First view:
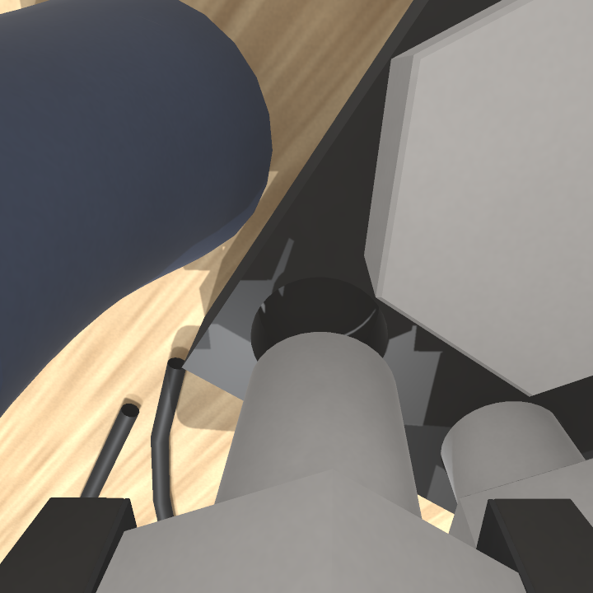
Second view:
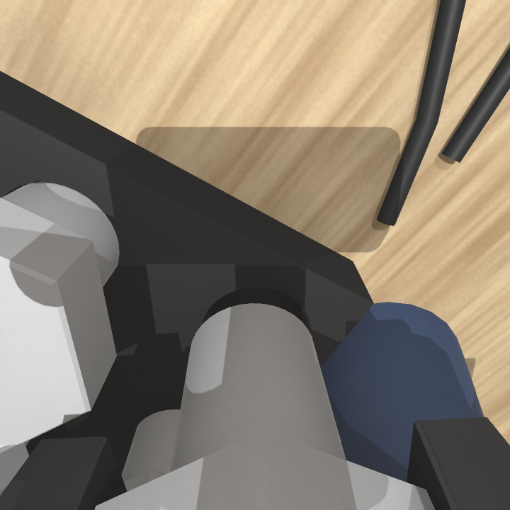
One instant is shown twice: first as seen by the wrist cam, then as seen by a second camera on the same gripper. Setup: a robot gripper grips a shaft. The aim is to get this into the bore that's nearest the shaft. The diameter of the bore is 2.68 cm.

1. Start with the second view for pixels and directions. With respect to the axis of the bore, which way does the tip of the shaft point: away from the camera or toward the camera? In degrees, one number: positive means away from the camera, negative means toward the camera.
0
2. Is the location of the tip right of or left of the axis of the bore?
Left
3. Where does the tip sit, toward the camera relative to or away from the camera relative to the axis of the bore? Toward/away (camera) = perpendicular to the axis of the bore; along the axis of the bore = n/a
Toward
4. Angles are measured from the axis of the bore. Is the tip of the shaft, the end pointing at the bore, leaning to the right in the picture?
No
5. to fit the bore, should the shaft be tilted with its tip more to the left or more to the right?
right
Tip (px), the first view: (321, 396)
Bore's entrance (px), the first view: (318, 340)
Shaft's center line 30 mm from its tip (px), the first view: (314, 555)
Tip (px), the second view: (252, 356)
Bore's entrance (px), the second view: (256, 335)
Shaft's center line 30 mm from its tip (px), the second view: (260, 496)
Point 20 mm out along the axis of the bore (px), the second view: (256, 398)
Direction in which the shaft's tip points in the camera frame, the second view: [-0.05, -0.44, 0.90]
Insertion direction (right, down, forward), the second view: [0.00, -0.44, 0.90]
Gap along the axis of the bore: 12.3 mm
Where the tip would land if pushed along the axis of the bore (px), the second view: (252, 321)
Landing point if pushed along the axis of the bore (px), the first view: (320, 357)
